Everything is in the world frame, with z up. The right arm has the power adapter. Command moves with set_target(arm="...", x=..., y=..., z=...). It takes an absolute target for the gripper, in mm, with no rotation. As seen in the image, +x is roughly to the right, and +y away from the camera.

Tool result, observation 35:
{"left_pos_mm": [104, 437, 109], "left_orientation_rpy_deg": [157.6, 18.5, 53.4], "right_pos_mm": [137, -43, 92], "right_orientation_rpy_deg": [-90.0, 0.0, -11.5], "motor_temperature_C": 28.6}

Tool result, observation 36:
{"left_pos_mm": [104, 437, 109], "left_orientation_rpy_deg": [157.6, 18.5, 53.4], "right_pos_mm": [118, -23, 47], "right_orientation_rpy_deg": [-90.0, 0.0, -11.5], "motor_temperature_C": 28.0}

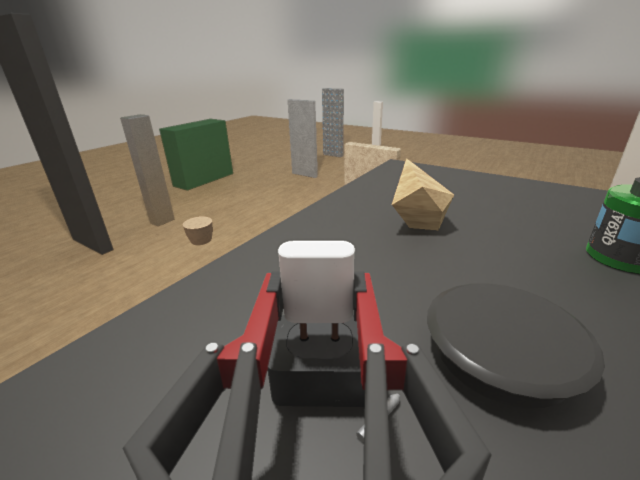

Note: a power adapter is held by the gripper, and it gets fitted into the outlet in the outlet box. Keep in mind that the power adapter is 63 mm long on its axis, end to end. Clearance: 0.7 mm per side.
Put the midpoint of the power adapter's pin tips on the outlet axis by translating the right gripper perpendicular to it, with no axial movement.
set_target(arm="right", x=118, y=-23, z=47)
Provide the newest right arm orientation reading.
[-90.0, 0.0, -11.5]
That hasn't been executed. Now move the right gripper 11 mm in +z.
set_target(arm="right", x=118, y=-23, z=58)
